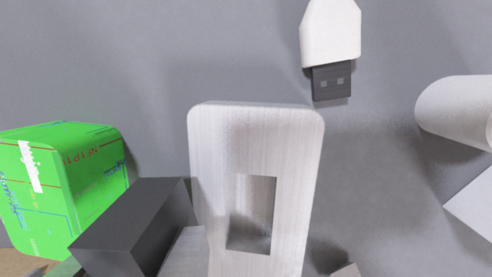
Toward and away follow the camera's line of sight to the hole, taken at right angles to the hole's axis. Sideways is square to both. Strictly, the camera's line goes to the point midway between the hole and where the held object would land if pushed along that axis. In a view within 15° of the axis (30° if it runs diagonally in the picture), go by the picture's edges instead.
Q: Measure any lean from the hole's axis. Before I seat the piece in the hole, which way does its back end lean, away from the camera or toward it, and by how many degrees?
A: Away from the camera, by 8 degrees.

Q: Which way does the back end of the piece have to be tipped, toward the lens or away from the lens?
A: Toward the lens

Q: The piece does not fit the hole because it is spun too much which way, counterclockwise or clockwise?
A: counterclockwise

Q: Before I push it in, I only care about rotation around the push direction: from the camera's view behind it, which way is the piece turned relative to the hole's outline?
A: Counterclockwise

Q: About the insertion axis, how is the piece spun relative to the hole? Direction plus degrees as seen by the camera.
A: CCW 8°

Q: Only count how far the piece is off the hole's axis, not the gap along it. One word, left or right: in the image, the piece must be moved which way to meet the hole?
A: right

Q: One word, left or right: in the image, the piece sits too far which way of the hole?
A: left
